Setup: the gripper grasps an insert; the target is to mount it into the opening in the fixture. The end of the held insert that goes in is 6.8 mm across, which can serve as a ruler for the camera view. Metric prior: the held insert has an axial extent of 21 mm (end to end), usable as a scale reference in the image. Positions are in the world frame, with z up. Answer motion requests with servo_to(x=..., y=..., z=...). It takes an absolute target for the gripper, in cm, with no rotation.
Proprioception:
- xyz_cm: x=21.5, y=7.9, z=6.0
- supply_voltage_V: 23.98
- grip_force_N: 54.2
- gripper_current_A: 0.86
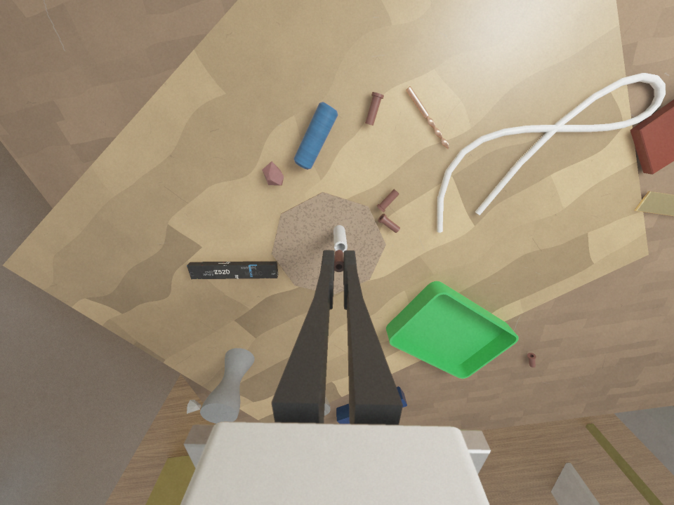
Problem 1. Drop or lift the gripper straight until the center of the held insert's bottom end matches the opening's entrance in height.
servo_to(x=21.5, y=7.9, z=4.9)

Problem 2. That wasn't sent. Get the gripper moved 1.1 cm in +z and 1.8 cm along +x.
servo_to(x=23.3, y=7.9, z=7.1)
